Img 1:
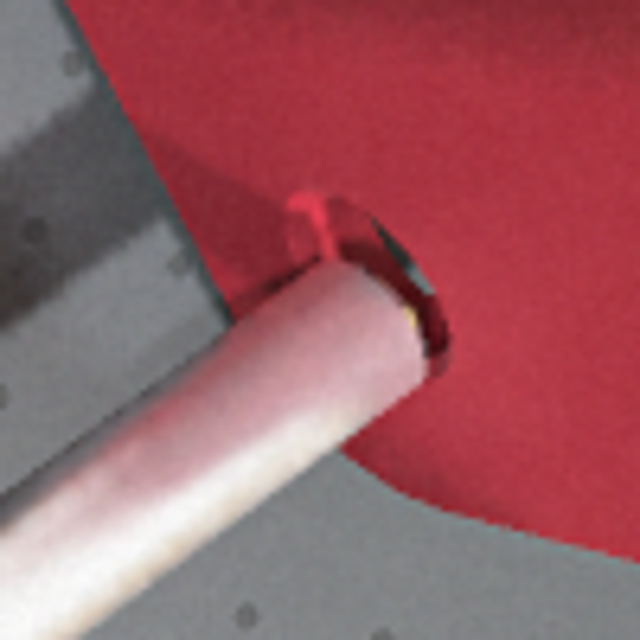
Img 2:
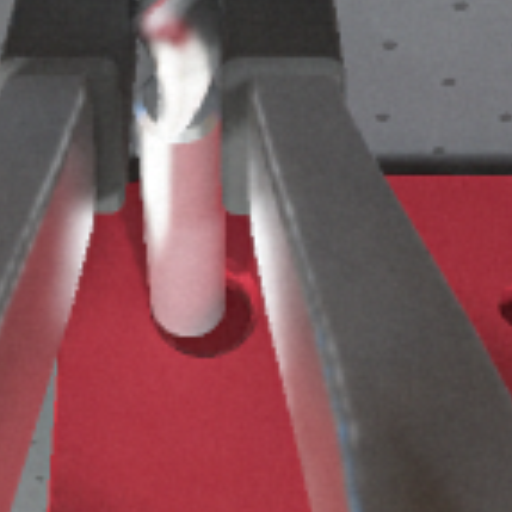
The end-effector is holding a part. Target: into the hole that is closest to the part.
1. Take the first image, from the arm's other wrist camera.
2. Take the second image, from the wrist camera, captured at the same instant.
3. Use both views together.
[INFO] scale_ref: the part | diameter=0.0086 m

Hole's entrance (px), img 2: (204, 303)
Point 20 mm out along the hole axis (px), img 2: (201, 214)
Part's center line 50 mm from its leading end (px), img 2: (176, 48)
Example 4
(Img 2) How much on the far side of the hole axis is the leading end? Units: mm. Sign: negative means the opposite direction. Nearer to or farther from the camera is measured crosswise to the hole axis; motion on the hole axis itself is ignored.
0.0
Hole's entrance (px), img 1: (365, 285)
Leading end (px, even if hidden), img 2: (188, 304)
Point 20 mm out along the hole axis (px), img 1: (88, 490)
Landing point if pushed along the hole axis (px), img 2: (188, 304)
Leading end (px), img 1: (379, 315)
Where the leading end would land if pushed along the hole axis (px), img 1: (381, 313)
